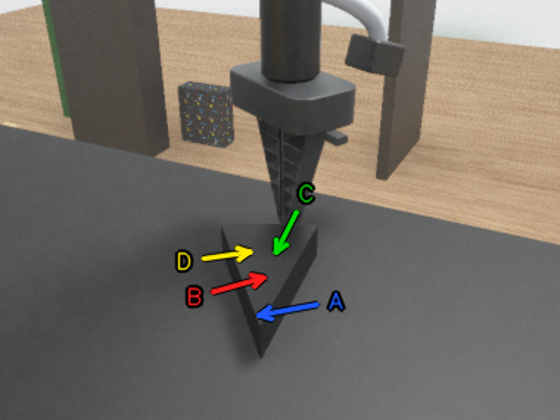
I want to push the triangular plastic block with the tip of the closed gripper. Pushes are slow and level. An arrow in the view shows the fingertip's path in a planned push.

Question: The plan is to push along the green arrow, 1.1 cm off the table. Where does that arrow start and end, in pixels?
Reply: From (296, 212) to (276, 252)

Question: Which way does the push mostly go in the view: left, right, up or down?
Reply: down

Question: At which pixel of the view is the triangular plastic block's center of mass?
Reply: (266, 268)

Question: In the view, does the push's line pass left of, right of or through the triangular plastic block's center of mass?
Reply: Through it

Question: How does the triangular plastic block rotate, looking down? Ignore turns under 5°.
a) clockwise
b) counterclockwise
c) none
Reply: c
